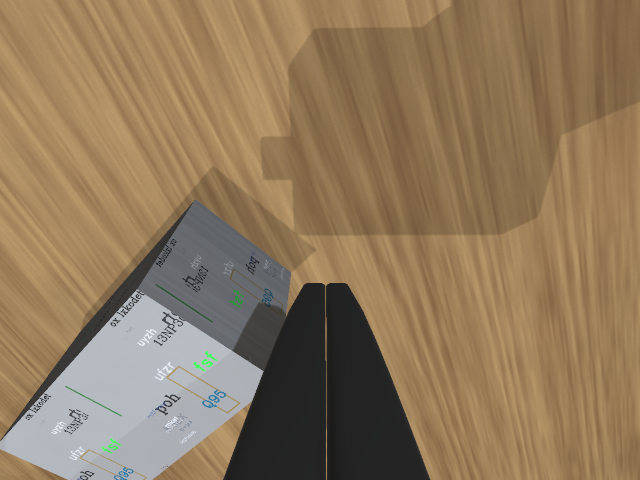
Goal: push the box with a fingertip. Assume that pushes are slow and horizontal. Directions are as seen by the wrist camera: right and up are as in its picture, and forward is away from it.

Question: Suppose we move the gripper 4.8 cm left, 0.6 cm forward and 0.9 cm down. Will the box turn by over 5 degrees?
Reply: Yes

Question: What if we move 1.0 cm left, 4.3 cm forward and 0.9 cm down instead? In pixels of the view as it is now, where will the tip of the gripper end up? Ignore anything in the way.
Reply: (300, 303)

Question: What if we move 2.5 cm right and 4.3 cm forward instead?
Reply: (384, 283)

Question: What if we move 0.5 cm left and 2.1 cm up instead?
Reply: (309, 230)

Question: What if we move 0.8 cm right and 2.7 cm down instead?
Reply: (351, 380)

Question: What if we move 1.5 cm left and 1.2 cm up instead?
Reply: (278, 260)

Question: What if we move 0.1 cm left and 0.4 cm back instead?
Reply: (323, 298)

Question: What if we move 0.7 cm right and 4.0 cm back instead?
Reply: (357, 319)
